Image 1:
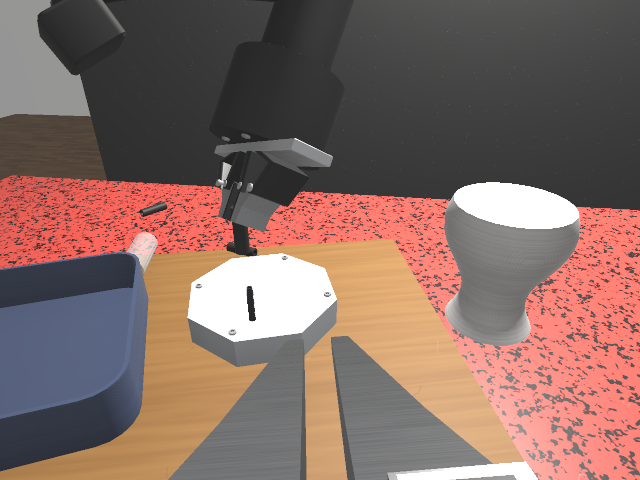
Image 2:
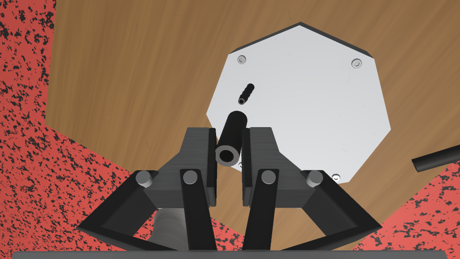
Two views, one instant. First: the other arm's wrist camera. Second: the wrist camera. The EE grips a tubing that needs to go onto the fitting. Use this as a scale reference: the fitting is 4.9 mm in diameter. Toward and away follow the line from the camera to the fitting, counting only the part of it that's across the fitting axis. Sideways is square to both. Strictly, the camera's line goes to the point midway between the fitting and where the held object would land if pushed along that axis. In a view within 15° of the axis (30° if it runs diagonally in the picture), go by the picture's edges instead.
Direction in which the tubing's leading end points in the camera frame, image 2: [0.16, -0.47, 0.87]
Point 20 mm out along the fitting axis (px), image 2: (232, 115)
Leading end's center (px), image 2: (237, 119)
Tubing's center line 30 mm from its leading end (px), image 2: (226, 155)
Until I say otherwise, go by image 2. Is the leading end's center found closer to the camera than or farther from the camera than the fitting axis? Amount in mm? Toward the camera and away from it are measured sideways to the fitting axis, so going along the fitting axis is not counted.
Closer, 2.2 mm
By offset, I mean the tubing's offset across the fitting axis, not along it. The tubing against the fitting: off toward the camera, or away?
toward the camera
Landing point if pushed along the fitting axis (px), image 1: (246, 284)
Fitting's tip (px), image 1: (249, 287)
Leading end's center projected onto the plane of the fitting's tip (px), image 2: (248, 101)
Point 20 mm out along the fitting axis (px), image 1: (246, 261)
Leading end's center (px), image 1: (242, 252)
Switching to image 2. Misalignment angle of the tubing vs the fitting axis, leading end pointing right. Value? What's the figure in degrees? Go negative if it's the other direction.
-6
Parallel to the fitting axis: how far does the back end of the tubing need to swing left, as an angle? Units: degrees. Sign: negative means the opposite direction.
6
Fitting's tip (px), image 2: (241, 101)
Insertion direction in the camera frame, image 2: [0.25, -0.43, 0.87]
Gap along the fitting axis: 25.1 mm
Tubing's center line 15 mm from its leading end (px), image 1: (240, 230)
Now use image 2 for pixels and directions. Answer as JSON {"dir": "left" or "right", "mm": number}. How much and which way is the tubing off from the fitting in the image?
{"dir": "right", "mm": 3.0}
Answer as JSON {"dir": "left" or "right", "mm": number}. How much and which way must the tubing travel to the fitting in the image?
{"dir": "left", "mm": 3.0}
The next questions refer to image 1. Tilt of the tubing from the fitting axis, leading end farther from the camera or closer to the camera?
Closer
